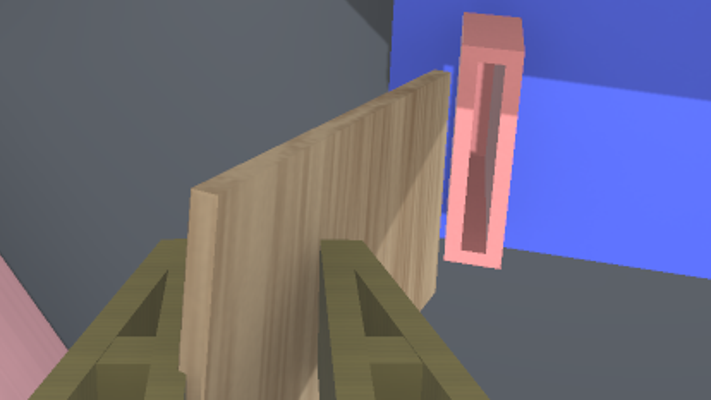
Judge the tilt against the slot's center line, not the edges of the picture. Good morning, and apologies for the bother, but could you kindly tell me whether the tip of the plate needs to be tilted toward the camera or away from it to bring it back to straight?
Toward
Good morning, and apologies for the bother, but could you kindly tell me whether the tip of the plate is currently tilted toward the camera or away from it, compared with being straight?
Away
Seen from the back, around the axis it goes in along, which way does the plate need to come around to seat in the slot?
Clockwise
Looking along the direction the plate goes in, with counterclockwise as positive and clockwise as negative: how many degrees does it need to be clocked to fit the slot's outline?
-3.0°
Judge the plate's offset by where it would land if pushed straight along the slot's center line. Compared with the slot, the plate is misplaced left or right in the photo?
Left
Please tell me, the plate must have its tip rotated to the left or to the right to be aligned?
To the left.
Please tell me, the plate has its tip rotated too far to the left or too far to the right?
Too far to the right.
